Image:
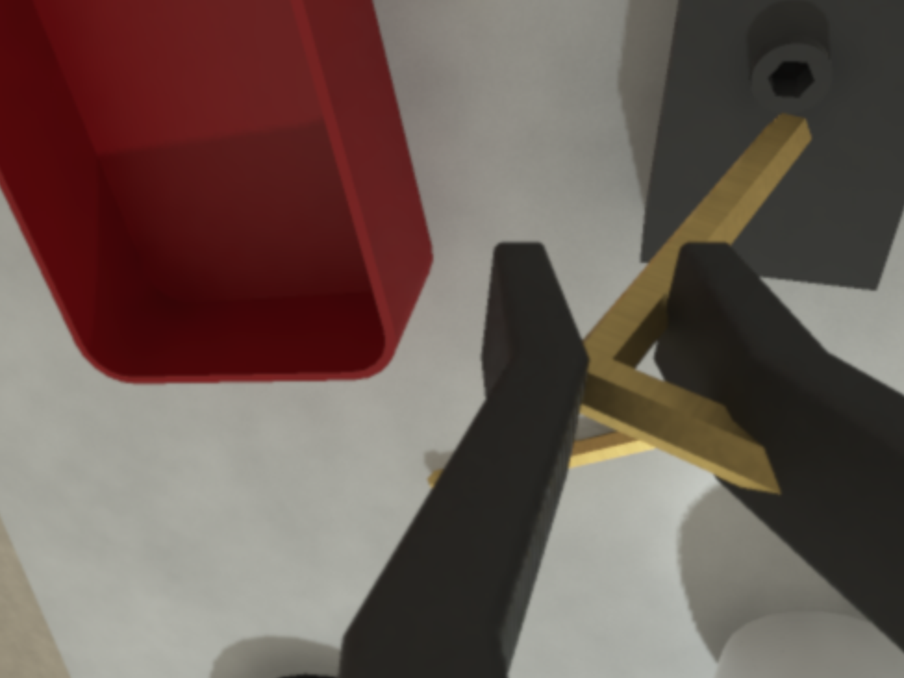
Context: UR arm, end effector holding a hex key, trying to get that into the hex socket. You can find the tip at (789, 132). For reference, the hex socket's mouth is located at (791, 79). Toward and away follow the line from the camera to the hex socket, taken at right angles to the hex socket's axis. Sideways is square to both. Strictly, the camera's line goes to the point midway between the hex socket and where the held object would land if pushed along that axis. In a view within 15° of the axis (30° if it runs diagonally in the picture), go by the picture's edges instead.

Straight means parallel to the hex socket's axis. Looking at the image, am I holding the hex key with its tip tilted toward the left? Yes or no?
No

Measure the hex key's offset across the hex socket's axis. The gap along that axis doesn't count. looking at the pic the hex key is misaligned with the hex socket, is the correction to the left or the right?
to the right

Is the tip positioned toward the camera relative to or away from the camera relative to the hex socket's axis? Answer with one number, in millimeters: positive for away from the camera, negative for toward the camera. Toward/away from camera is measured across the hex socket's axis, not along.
4

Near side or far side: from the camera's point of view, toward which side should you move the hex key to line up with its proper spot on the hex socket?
Near side

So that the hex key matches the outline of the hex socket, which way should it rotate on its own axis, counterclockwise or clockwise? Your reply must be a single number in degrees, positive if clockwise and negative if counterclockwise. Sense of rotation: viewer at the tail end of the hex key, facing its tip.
-3

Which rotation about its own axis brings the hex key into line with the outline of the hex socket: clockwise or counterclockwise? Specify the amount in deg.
Counterclockwise, 3°
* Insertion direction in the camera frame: [0.32, -0.54, 0.78]
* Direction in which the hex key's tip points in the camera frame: [0.62, -0.48, 0.62]
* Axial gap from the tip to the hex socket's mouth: 13 mm
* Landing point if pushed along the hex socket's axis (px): (784, 104)
